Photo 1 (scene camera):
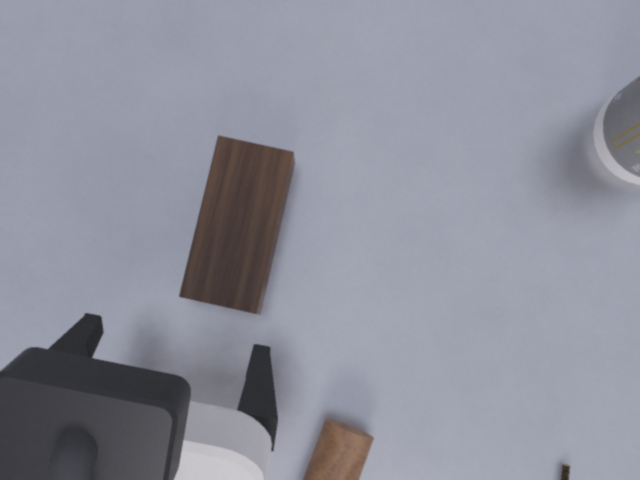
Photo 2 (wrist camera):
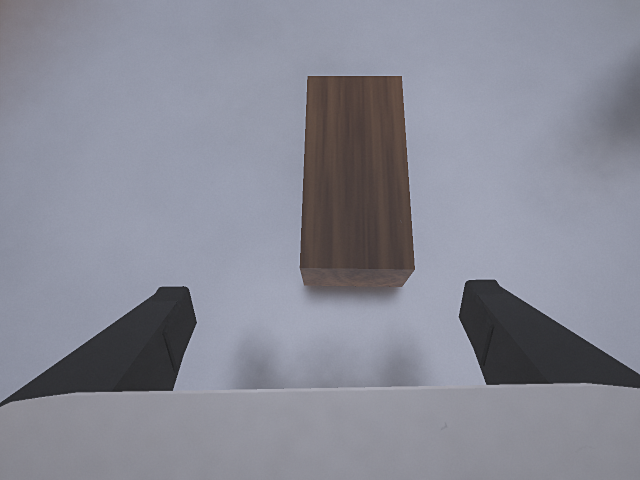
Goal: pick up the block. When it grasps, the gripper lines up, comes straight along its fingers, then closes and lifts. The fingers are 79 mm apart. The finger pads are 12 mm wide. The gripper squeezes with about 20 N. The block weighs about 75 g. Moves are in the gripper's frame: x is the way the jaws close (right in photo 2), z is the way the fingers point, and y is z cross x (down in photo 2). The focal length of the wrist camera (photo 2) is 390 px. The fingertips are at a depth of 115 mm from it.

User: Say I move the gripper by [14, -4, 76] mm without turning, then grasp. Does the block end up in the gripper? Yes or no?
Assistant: Yes

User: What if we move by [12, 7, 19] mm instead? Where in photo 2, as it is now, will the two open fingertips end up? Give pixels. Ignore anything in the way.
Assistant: [247, 287] and [476, 282]

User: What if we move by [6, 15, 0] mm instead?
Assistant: [222, 341] and [474, 336]

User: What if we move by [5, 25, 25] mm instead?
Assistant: [238, 314] and [444, 310]

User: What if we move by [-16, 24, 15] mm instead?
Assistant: [173, 331] and [392, 327]

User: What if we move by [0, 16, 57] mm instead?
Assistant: [236, 251] and [415, 247]
